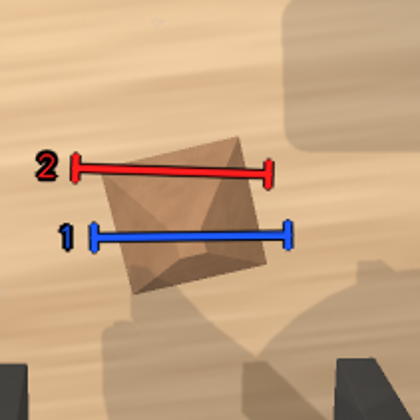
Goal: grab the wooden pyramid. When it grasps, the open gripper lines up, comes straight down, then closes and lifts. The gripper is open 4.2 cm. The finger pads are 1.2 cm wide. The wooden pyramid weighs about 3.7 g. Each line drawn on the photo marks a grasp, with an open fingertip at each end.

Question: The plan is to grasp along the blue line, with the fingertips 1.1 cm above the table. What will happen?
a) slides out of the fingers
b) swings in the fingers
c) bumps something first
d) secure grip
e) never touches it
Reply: a
